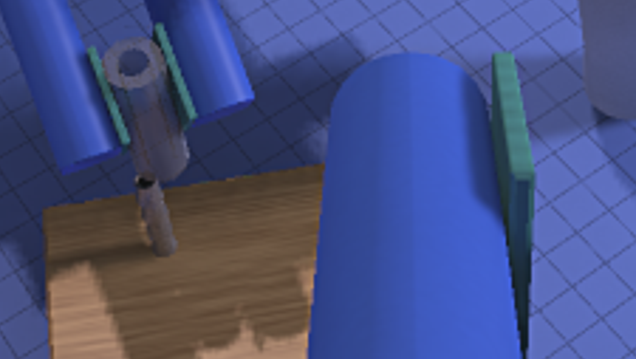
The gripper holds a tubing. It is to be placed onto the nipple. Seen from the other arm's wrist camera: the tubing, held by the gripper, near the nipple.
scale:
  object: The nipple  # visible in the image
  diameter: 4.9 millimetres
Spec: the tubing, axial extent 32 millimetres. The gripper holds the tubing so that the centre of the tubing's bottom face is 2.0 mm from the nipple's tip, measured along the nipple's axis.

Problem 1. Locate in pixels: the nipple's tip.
[145, 180]
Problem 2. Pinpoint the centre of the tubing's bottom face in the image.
[161, 158]
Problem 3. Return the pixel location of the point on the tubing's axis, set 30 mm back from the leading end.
[134, 68]
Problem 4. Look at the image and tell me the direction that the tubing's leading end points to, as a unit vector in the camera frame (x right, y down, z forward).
[0.02, 0.53, 0.85]
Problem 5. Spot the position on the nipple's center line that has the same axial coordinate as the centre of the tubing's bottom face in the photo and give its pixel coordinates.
[143, 174]
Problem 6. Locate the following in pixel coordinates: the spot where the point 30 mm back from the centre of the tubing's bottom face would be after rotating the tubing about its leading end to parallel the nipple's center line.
[135, 60]
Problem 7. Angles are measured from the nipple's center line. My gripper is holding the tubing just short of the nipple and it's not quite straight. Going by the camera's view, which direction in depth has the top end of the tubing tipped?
Toward the camera
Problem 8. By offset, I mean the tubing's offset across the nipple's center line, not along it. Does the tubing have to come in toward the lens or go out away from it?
in
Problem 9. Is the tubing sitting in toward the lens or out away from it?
out
